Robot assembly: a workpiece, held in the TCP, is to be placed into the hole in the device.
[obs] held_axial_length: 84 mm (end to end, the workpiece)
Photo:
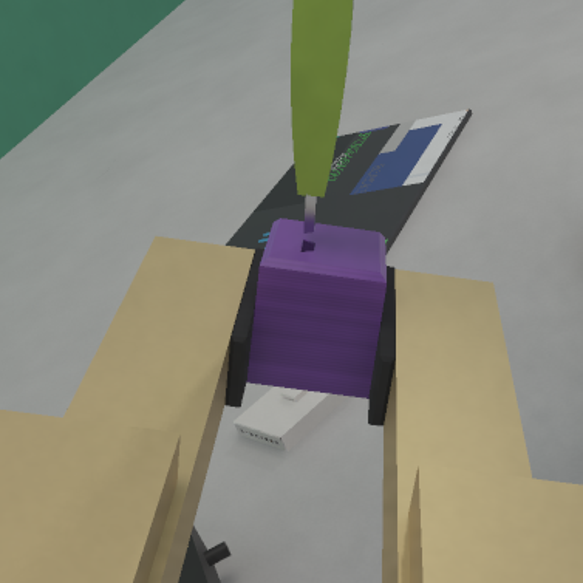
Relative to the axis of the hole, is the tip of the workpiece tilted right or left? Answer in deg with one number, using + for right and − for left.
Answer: 3
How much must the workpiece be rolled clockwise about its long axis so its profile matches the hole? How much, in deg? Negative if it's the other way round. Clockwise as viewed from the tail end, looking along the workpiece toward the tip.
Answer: 0
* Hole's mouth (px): (308, 246)
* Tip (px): (309, 228)
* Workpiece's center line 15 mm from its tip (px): (317, 105)
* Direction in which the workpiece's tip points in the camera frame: [-0.08, 0.92, 0.39]
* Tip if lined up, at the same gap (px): (309, 232)
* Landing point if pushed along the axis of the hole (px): (307, 242)
